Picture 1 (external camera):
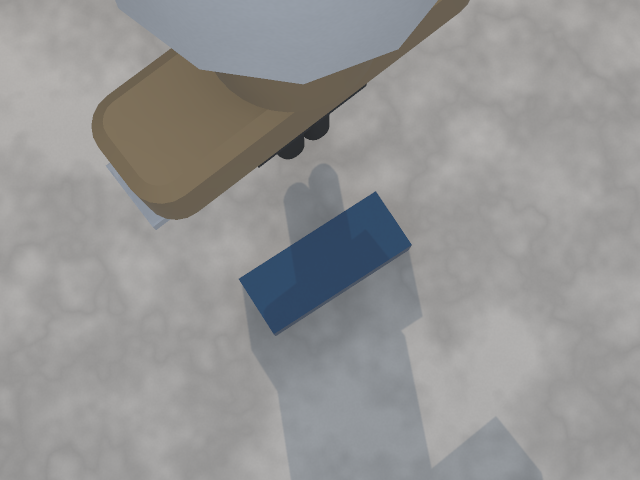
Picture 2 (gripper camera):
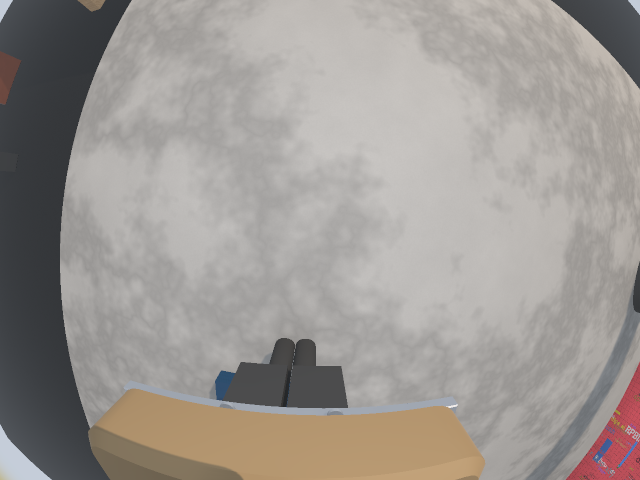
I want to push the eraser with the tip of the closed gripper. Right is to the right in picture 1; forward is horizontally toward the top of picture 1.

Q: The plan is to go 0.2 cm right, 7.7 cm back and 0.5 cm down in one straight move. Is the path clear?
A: No
